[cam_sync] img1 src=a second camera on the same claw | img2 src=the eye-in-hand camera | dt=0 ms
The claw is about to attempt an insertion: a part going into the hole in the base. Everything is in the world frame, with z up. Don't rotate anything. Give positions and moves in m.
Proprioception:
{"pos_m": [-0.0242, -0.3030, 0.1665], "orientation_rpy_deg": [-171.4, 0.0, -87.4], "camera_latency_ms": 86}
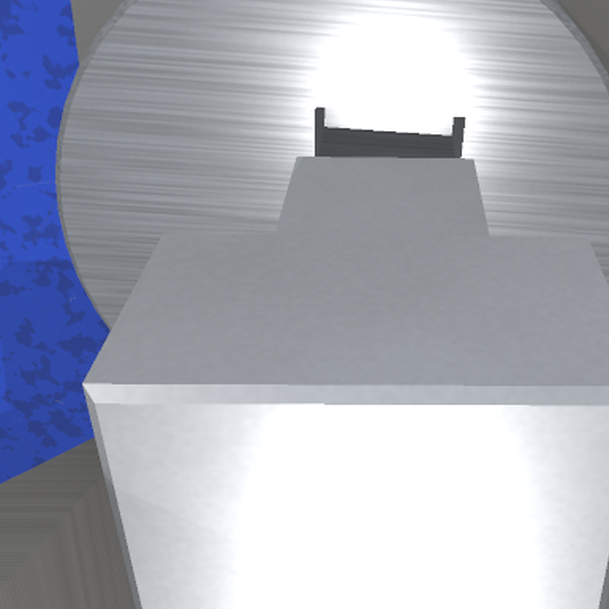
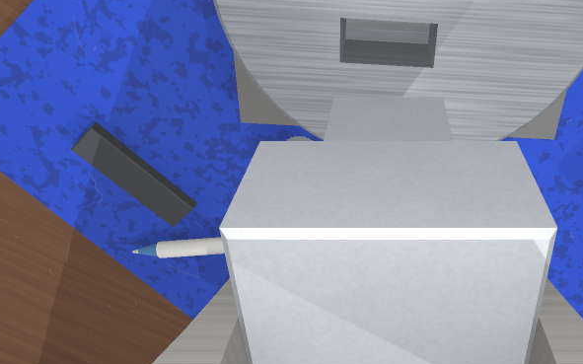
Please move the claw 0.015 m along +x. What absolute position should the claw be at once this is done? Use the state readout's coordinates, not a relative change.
[-0.0092, -0.3030, 0.1665]
